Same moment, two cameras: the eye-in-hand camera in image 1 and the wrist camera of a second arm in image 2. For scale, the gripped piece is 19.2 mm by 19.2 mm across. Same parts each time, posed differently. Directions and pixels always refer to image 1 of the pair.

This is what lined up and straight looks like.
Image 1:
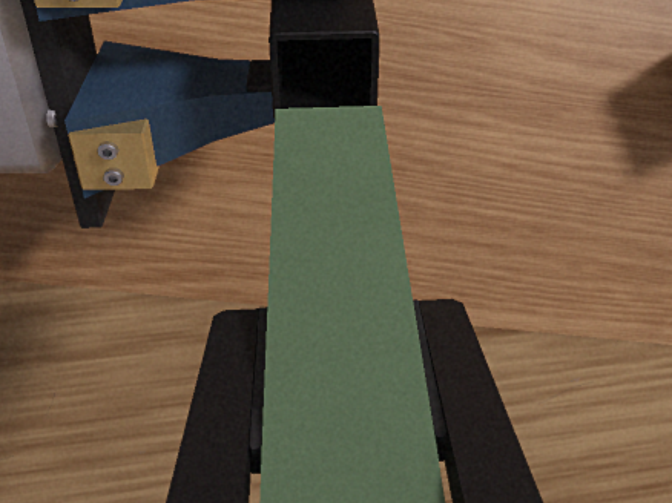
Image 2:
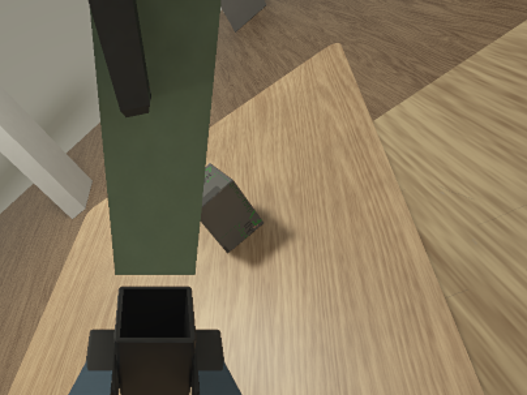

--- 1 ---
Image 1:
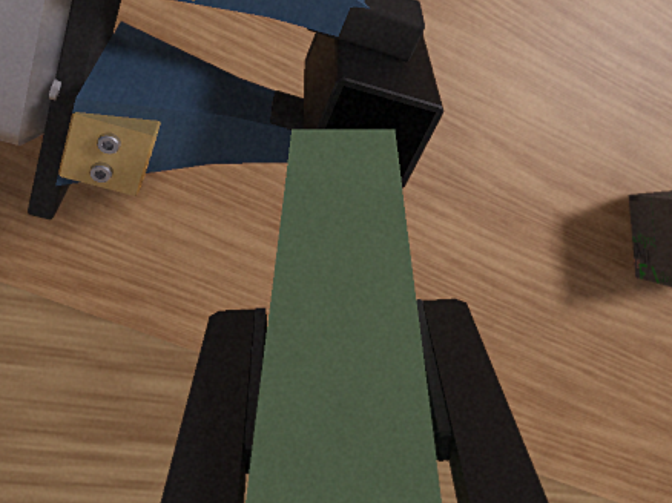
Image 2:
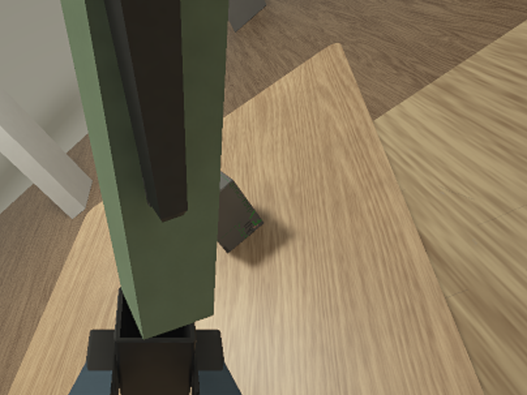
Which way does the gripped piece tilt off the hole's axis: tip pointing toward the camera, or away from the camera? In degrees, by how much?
6° away

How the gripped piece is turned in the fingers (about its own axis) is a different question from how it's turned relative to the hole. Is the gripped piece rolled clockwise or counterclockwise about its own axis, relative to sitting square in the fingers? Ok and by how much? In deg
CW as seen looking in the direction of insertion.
0°

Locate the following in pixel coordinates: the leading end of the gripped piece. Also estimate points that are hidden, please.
[343, 172]

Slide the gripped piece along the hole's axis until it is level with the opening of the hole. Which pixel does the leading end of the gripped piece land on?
[341, 141]
